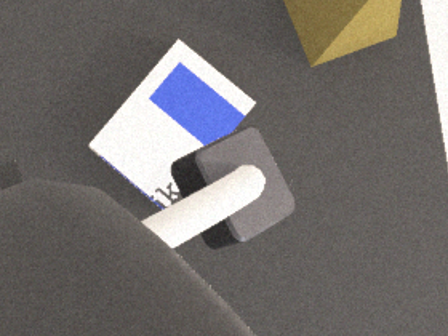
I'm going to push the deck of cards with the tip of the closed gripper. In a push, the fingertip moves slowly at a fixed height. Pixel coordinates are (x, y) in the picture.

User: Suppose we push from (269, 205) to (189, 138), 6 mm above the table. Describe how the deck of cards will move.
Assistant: It slides along with almost no turn.
